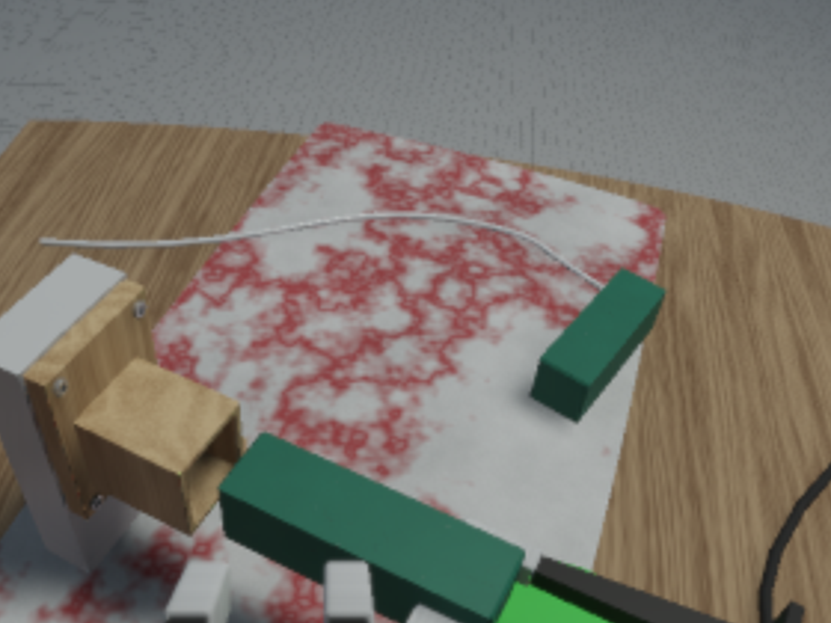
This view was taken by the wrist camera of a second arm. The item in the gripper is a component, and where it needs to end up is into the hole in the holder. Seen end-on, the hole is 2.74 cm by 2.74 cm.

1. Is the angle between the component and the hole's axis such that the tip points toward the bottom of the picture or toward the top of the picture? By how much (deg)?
0°

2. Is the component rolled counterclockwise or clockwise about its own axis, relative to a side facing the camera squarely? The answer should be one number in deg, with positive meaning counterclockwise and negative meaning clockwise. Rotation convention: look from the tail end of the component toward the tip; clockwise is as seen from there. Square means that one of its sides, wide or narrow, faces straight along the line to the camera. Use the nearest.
-31

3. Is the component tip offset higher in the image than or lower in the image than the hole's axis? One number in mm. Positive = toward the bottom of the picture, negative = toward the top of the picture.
0.0

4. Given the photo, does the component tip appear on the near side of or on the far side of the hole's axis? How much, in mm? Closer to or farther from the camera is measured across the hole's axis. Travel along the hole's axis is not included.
Unclear from this view: probably between 7.0 mm to the near side and 4.0 mm to the far side. I'd look again from closer, or from another side.

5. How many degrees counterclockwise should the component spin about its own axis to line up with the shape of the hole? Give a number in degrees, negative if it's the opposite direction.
0

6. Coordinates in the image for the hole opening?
(214, 470)

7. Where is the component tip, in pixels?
(241, 483)

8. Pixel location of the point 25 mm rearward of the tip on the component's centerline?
(307, 514)

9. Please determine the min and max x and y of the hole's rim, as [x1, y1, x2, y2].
[186, 416, 239, 523]

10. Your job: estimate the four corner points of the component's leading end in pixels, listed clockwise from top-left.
(259, 434), (262, 480), (223, 531), (217, 486)

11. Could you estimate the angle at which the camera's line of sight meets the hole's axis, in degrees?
67°

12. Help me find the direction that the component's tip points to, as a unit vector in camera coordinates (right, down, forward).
[-0.87, -0.41, 0.28]

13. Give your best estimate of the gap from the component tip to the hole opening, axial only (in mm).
10.4 mm

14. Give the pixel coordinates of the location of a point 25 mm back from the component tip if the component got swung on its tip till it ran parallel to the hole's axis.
(307, 514)

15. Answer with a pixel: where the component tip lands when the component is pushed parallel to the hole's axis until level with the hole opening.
(214, 470)

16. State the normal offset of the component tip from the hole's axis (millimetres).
0.2 mm
